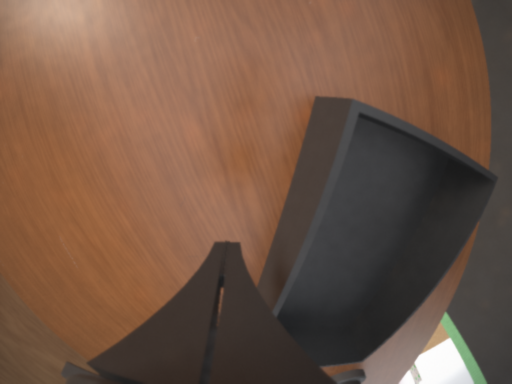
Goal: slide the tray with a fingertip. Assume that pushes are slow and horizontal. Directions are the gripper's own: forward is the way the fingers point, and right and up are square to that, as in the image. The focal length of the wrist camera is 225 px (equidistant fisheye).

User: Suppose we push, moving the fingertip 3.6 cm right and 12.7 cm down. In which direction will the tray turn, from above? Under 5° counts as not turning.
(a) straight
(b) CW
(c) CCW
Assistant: c

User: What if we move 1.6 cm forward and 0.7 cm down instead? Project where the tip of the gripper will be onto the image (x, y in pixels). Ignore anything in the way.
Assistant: (230, 238)

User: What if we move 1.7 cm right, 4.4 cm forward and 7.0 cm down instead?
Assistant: (255, 280)

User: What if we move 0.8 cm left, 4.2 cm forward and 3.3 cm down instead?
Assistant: (223, 246)

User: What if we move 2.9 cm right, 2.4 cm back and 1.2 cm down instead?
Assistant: (291, 301)
